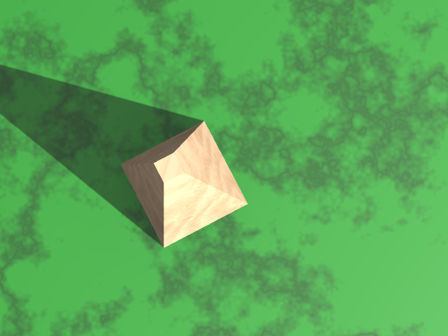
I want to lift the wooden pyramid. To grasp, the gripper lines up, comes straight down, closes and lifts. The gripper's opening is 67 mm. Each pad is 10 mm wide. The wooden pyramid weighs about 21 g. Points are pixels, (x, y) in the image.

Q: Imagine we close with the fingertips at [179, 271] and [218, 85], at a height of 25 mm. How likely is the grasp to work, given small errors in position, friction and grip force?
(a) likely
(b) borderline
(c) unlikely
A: b
